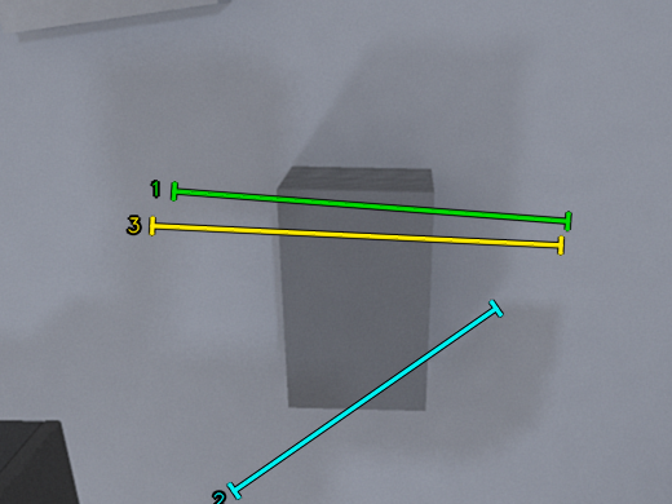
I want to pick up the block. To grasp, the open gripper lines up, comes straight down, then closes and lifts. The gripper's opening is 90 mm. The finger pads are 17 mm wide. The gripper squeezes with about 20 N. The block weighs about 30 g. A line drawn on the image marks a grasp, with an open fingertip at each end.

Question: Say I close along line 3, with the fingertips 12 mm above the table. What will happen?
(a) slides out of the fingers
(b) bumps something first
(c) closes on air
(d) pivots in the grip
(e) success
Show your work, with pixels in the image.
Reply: Open fingertips: (152, 225) and (560, 245)
Way in: clear.
The fingers overlap it by 8 mm from their tips.
Width at the pads: 31 mm
Once gripped, the pads press on it head-on.
Weight: about 30 g
Center of mass: (359, 289), 14 mm horizontally from the middle of where it's gripped
The pads can hold that.
Answer: e
